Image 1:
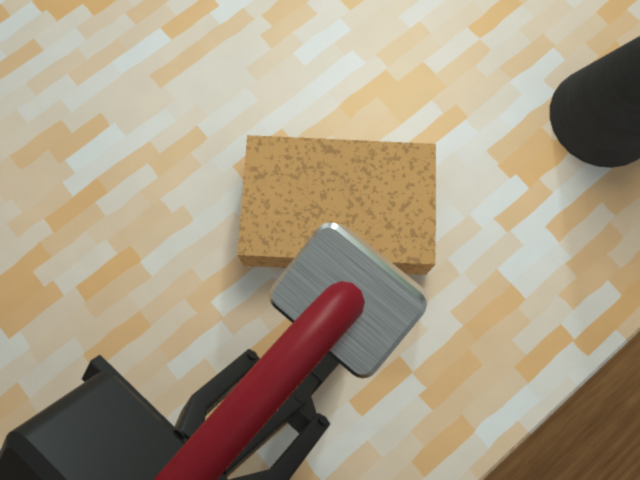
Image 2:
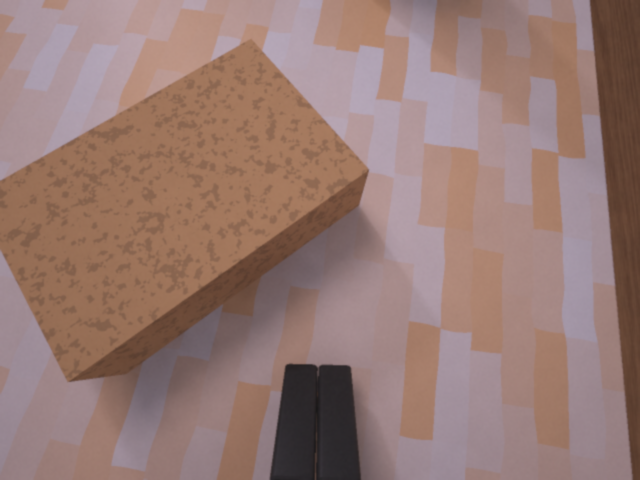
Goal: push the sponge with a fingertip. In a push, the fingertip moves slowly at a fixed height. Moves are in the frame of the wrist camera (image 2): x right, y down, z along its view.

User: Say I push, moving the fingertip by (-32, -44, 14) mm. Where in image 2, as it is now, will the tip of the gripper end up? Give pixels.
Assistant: (230, 243)

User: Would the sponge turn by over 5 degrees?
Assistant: No
